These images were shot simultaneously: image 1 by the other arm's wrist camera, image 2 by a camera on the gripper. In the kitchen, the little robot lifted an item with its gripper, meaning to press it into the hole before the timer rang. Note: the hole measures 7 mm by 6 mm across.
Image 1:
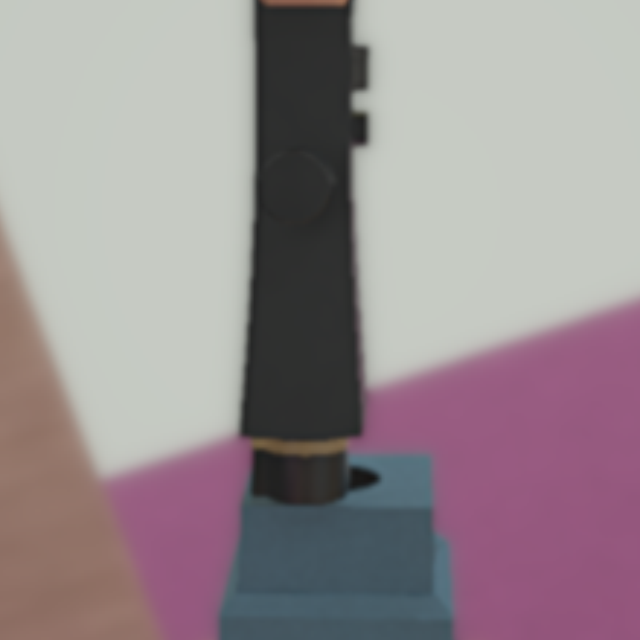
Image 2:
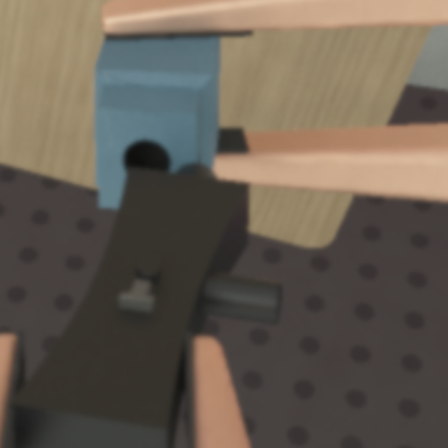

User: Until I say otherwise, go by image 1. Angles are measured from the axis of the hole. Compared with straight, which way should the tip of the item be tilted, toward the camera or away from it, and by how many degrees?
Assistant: Away from the camera, 7°
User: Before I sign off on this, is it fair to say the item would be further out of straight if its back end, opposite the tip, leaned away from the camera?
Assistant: Yes
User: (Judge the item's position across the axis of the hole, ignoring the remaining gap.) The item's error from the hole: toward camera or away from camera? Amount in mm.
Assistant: Toward camera, 6 mm.
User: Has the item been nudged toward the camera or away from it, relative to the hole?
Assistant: Toward it
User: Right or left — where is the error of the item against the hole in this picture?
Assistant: Left
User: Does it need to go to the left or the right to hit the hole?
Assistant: right
